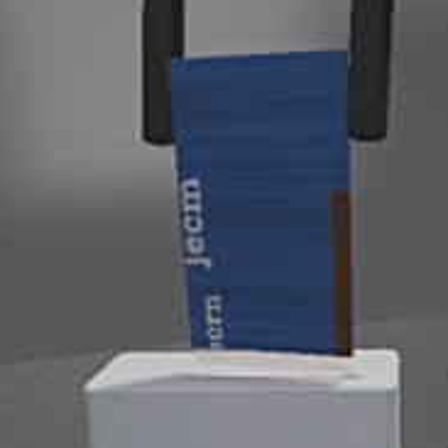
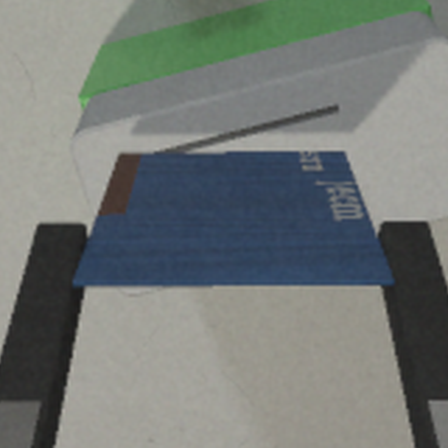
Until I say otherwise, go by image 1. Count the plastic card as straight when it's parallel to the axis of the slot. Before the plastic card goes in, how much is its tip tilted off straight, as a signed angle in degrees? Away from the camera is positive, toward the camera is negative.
+3°
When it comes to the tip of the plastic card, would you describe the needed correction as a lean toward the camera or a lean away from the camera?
Toward
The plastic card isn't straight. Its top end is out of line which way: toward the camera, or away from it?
toward
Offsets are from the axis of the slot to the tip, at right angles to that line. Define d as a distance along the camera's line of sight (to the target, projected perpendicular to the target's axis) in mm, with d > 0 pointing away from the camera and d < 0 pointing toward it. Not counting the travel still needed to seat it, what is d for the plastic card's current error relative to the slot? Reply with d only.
2
